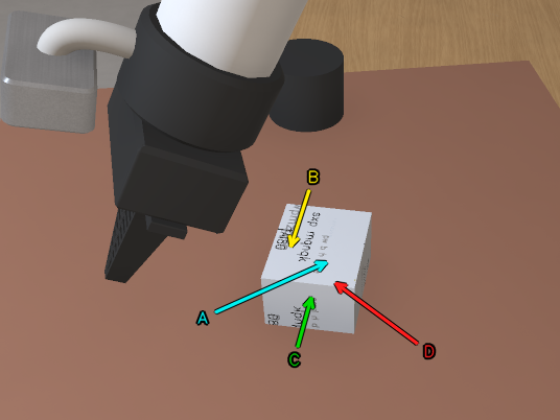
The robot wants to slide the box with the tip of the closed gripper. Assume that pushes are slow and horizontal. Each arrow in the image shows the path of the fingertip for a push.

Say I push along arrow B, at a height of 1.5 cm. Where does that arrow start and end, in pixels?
From [308, 190] to [291, 245]

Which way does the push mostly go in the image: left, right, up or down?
down

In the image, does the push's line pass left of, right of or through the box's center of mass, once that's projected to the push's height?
Left of it

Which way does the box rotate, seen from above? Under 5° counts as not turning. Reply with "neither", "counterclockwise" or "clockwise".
counterclockwise
